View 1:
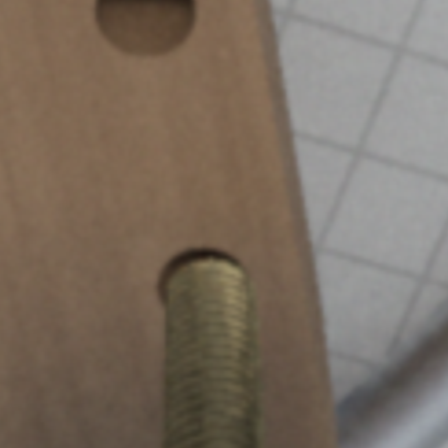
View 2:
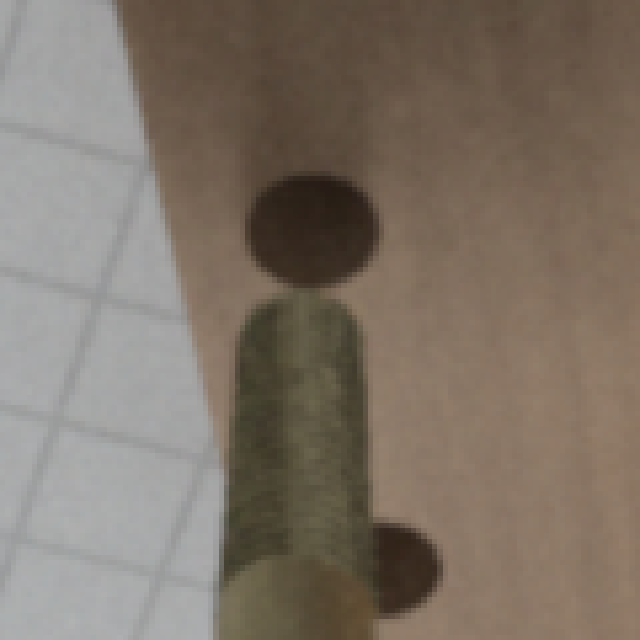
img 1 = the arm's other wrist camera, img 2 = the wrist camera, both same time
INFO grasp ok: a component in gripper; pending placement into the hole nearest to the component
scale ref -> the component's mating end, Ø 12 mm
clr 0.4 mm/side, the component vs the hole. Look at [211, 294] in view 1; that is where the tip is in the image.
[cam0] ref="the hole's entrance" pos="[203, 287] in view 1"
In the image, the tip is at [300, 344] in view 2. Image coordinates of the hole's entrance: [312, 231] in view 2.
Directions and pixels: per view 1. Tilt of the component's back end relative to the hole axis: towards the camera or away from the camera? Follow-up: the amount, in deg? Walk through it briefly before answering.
Tip at [211, 294]
20 mm back along its center line: [212, 404]
If it were straight, that would be at [210, 389]
The difference has a component of 15.8 px away from the camera
At about 7.08 px/mm, that's 15.8 / 7.08 = 2.2 mm
Its back end leans asin(2.2 / 20) = 6° that way, so its tip points towards the camera
Answer: 6° away
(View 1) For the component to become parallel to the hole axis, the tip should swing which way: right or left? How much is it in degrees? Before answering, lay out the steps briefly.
Tip at [211, 294]
20 mm back along its center line: [212, 404]
If it were straight, that would be at [210, 389]
The difference has a component of 2.9 px right
At about 8.58 px/mm, that's 2.9 / 8.58 = 0.3 mm
Its back end leans asin(0.3 / 20) = 1° that way, so its tip points left
Answer: 1° right
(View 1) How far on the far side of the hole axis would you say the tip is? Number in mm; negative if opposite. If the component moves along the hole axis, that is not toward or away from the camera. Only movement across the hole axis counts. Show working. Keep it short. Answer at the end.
View 1: tip at [211, 294], hole at [203, 287]
View 2: tip at [300, 344], hole at [312, 231]
Let g be the gap along the axis, d the offset away from view 1's camera, and s the offset to the right in view 1
s ≈ 1.0 mm
In view 1 it looks 0.9 mm out along the axis: 0.54 g + 0.84 d = 0.9
In view 2 it looks 10.1 mm out along the axis: 0.53 g - 0.85 d - 0.03 s = 10.1
Solving: g = 10.3 mm, d = -5.5 mm
Answer: -5.5
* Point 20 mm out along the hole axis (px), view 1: [201, 375]
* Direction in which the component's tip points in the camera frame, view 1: [-0.02, -0.53, 0.85]
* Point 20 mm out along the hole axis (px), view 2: [314, 356]
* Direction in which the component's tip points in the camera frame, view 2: [0.02, -0.33, 0.94]
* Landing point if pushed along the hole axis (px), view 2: [300, 281]
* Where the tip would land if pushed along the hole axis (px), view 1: [211, 252]
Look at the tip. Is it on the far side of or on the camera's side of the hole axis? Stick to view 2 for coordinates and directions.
Far side
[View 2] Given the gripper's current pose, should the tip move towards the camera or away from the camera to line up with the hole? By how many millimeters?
5.5 mm towards
